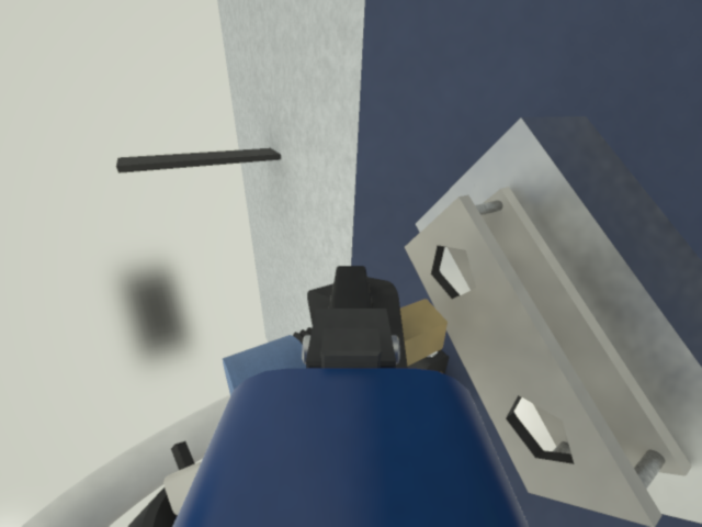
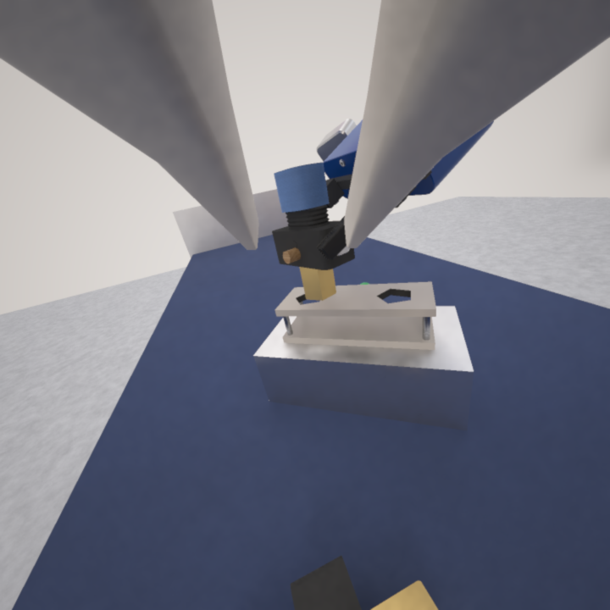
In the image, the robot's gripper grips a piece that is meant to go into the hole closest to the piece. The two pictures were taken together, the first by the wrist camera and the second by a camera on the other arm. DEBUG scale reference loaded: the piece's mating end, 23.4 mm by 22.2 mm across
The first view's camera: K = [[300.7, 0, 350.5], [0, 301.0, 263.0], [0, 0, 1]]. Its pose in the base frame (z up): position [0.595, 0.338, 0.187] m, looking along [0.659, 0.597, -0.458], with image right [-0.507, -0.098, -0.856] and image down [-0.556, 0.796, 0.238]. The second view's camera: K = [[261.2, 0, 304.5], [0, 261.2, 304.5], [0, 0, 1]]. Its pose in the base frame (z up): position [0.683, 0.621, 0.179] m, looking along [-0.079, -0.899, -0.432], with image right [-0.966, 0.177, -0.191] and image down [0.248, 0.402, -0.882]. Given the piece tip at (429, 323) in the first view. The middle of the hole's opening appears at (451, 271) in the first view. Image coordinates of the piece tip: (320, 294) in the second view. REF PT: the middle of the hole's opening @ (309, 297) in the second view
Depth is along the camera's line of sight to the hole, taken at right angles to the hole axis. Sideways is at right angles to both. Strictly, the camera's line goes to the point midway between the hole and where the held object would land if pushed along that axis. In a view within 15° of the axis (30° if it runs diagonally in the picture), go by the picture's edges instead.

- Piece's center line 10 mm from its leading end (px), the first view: (413, 330)
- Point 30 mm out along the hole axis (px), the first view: (398, 290)
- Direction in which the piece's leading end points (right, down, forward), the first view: [0.85, -0.21, 0.49]
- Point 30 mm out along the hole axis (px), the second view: (303, 264)
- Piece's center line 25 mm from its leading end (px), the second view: (315, 263)
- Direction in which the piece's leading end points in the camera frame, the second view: [0.19, 0.90, 0.40]
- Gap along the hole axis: 10.6 mm
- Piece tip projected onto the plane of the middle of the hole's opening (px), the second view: (322, 307)
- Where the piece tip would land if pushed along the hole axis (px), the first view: (445, 316)

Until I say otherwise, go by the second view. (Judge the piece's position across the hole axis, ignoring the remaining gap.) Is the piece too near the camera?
Yes

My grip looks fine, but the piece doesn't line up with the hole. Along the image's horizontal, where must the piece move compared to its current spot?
To the left of it.

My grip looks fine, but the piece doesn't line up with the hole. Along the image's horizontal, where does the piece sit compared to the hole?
To the right of it.

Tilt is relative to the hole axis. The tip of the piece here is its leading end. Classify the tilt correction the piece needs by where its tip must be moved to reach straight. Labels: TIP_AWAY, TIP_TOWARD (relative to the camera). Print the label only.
TIP_AWAY

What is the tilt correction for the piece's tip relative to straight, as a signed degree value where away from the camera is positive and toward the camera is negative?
+2.1°

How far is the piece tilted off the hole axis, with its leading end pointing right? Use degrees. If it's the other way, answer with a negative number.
-0.3
